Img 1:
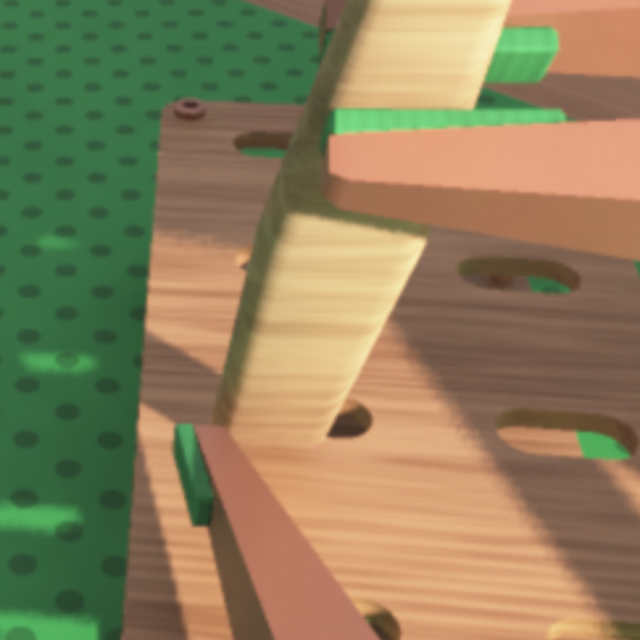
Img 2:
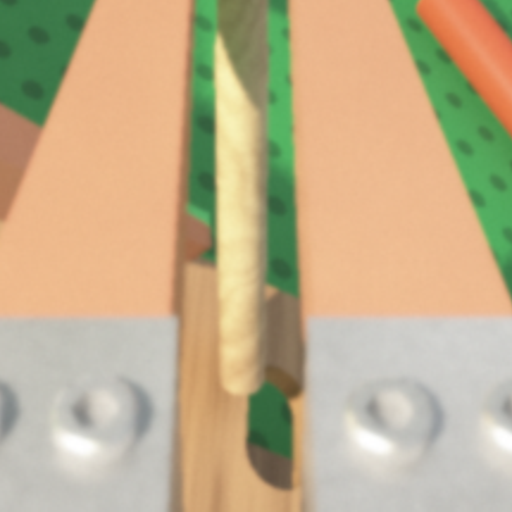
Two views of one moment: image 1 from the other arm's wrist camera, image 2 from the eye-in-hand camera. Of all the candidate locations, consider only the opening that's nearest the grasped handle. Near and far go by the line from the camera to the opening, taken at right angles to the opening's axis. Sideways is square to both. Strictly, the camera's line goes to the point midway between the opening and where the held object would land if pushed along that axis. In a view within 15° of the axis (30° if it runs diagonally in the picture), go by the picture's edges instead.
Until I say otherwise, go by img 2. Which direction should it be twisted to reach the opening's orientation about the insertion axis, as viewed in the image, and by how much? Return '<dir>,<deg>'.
clockwise,2
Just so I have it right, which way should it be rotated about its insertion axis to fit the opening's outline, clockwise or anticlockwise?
Clockwise
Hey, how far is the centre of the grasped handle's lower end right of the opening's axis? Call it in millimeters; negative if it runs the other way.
-8.9
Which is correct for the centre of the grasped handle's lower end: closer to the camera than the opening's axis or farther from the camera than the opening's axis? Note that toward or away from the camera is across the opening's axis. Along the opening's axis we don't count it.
farther
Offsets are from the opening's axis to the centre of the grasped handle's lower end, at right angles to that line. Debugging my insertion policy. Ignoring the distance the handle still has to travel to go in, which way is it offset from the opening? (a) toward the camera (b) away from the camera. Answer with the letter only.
b
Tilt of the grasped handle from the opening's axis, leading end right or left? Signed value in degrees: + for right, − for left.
+25
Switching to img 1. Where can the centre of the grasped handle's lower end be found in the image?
(266, 432)
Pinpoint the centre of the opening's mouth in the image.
(304, 413)
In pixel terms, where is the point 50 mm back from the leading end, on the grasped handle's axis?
(323, 278)
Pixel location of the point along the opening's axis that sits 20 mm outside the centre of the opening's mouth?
(326, 301)
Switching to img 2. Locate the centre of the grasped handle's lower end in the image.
(242, 365)
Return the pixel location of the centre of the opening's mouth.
(276, 425)
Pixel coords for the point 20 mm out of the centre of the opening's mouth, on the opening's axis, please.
(352, 344)
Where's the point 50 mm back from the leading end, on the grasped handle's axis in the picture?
(242, 96)
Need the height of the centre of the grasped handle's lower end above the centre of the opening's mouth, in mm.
1.8 mm
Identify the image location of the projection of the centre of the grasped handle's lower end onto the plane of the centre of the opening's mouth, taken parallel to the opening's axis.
(235, 372)
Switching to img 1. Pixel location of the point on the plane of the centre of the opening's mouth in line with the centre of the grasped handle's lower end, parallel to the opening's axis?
(264, 442)
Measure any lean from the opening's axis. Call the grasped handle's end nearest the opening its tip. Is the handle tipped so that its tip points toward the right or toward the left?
Its tip points toward the left.
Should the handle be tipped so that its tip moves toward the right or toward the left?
Its tip should move toward the right.
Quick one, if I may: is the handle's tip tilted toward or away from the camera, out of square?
Away
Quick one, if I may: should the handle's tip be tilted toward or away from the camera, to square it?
Toward
